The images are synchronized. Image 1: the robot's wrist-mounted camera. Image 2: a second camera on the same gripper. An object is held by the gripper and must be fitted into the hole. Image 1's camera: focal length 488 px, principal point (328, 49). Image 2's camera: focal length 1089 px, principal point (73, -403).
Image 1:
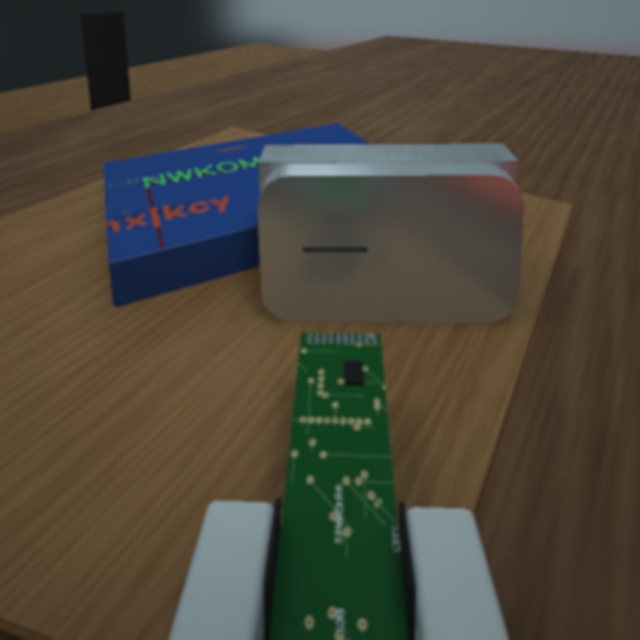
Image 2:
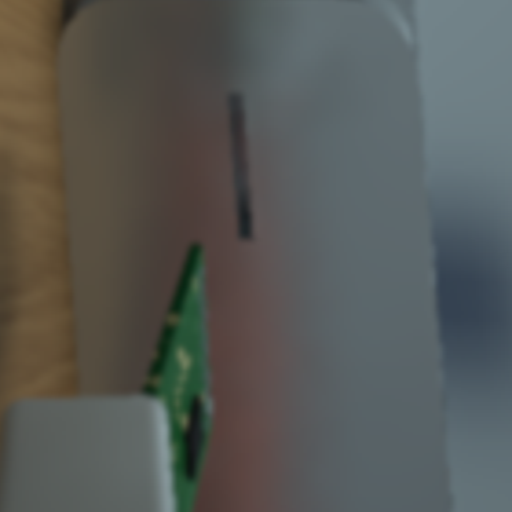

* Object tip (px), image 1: (340, 334)
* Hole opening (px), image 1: (335, 250)
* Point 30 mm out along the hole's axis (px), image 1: (333, 308)
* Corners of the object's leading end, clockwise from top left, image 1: (300, 331), (380, 333), (380, 337), (301, 336)
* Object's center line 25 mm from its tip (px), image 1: (340, 421)
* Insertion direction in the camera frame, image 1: [0.03, -0.17, 0.98]
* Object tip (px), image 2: (201, 332)
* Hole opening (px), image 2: (240, 166)
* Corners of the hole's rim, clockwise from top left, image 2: (228, 93), (242, 93), (253, 240), (238, 239)
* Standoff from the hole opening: 37.1 mm
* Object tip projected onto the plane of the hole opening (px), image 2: (223, 179)
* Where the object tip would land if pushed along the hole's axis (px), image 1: (340, 257)

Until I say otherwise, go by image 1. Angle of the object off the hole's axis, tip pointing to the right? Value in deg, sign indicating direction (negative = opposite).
0

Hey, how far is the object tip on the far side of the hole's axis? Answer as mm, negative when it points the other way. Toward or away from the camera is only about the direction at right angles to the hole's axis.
2.9

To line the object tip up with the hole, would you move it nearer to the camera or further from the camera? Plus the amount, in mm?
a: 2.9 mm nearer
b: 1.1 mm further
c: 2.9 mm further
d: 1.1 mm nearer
a

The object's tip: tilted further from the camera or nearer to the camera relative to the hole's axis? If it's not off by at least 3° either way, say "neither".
Nearer

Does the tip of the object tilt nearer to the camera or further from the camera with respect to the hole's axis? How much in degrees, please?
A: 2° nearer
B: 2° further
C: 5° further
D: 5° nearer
D
